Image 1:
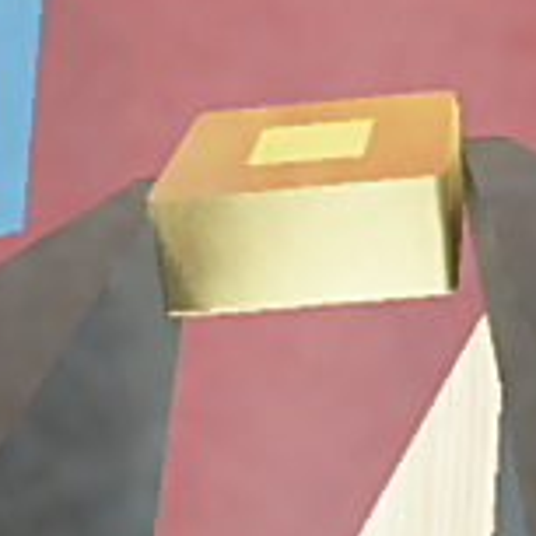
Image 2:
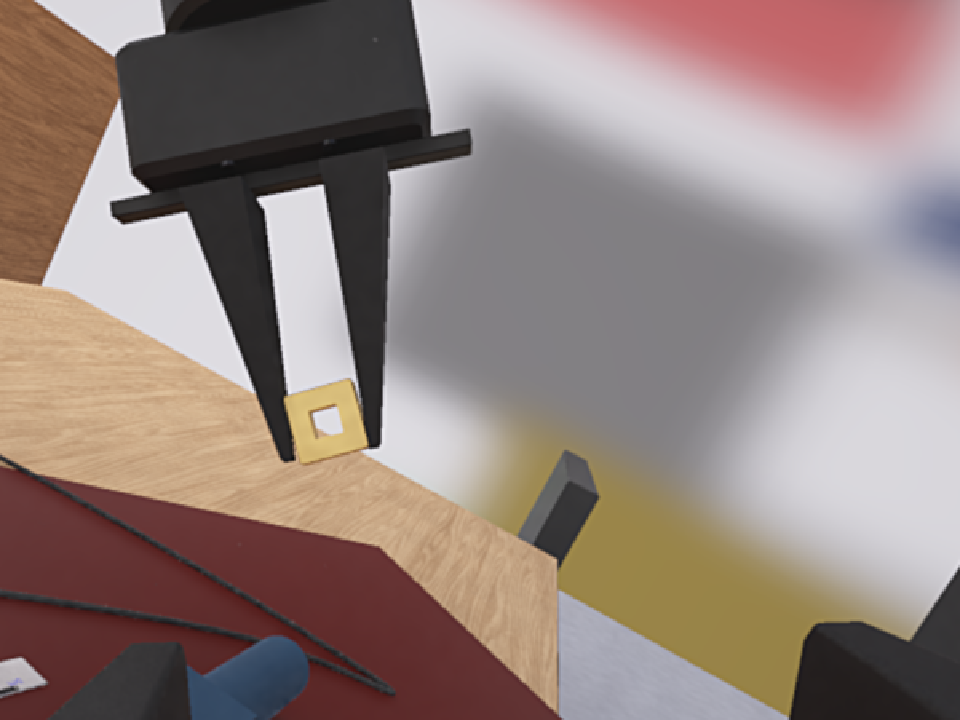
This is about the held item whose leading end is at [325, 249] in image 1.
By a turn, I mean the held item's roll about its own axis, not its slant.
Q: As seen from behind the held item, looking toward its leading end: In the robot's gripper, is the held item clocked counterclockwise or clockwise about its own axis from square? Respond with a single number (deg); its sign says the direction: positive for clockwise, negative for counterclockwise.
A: 6
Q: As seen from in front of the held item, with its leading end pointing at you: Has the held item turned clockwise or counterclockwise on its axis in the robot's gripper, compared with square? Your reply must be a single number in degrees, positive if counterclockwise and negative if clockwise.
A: 6
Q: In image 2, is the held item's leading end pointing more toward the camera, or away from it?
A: Toward
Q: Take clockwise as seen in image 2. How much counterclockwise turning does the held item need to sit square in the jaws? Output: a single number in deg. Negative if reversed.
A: -6
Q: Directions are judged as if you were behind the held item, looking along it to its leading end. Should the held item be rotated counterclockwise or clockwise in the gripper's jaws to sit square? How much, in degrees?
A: 6 degrees counterclockwise
